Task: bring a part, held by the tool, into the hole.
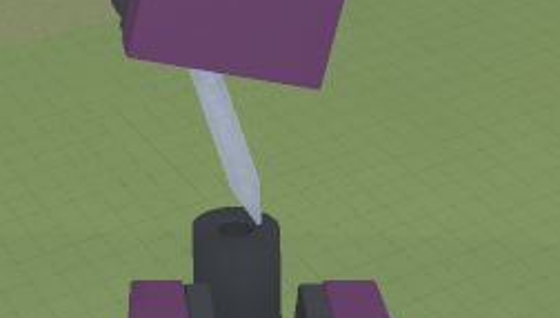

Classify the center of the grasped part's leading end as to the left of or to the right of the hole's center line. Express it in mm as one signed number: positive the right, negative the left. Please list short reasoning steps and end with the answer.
Leading end at (258, 223), hole at (235, 227)
Gap along the axis ≈ 1.6 mm
Pushed straight in, it lands at (259, 238)
Its miss has a component of 23.3 px to the right
Scale that way ≈ 10.16 px/mm
Offset = 23.3 / 10.16 = 2.3 mm
Answer: 2.3

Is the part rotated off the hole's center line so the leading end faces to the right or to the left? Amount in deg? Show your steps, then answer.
Leading end at (258, 223)
10 mm back along its center line: (227, 134)
If it were straight, that would be at (256, 128)
The difference has a component of 29.6 px to the left
At about 10.41 px/mm, that's 29.6 / 10.41 = 2.8 mm
Its back end leans asin(2.8 / 10) = 16° that way, so its leading end points to the right
Answer: right, 16°

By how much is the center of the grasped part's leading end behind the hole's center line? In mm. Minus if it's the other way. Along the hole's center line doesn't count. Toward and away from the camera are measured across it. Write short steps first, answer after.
Leading end at (258, 223), hole at (235, 227)
Gap along the axis ≈ 1.6 mm
Pushed straight in, it lands at (259, 238)
Its miss has a component of 10.3 px toward the viewer
Scale that way ≈ 4.94 px/mm
Offset = 10.3 / 4.94 = 2.1 mm
Answer: -2.1

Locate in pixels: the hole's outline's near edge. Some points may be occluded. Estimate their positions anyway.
(235, 235)

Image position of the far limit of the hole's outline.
(235, 219)

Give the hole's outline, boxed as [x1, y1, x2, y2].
[218, 219, 252, 235]

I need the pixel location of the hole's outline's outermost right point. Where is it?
(252, 227)

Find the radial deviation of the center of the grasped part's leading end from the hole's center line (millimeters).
3.1 mm
